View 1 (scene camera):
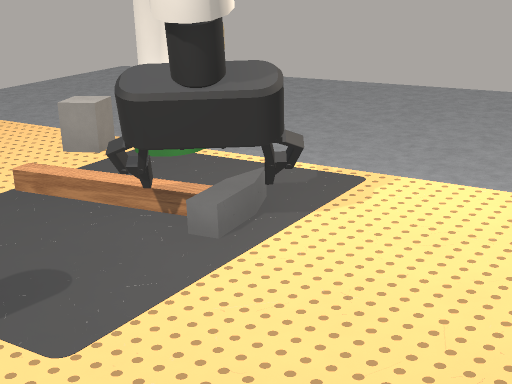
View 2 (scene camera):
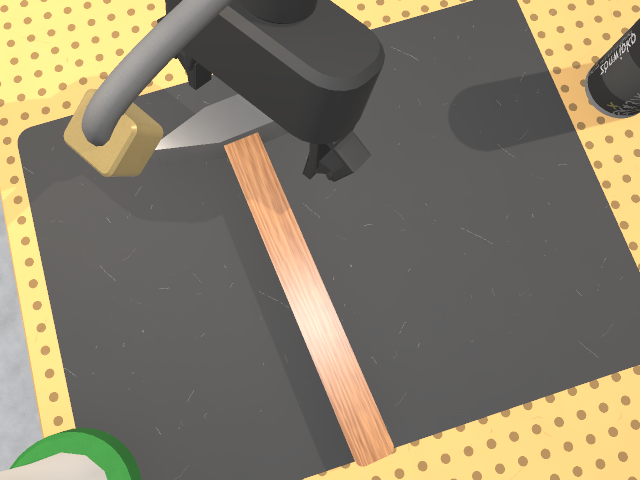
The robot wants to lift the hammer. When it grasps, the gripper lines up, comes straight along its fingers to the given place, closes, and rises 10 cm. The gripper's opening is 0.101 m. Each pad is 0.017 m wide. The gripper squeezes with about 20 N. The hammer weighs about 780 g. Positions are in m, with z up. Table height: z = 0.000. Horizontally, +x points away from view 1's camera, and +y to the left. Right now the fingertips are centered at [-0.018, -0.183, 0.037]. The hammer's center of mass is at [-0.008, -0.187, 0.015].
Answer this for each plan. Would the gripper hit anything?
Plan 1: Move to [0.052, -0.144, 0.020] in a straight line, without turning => Yes
